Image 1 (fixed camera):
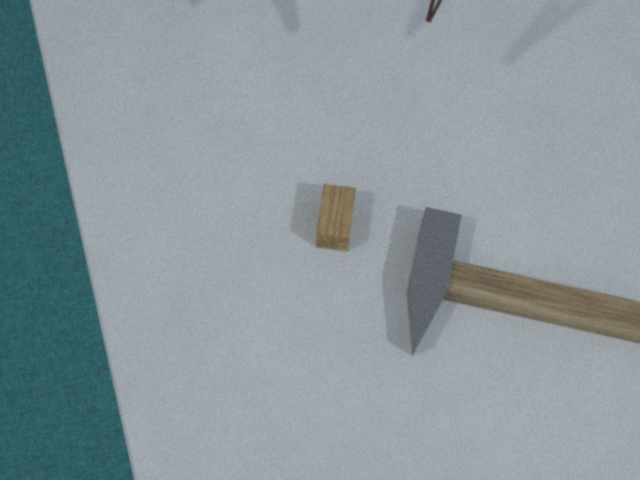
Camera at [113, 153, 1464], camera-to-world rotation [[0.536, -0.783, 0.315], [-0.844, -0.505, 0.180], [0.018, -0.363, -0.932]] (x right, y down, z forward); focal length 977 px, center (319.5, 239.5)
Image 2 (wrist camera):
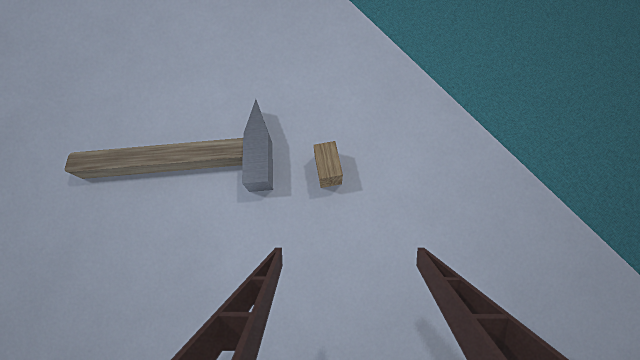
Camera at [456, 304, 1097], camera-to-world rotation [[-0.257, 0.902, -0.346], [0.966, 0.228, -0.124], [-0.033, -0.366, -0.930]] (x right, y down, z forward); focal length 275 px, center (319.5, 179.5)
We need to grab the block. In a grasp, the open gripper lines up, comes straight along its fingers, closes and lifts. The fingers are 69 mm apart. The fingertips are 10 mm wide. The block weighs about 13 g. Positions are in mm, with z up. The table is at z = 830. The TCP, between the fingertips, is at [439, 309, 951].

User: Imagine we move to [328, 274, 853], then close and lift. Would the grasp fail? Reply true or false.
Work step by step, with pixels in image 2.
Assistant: Open fingertips: [297, 147] and [366, 146]
Their height above the table: 23 mm
Way in: clear.
The fingers overlap it by 7 mm from their tips.
Width at the pads: 22 mm
Once gripped, the pads press on it head-on.
Weight: about 13 g
Center of mass: [327, 164]
The pads can hold that.
Answer: false
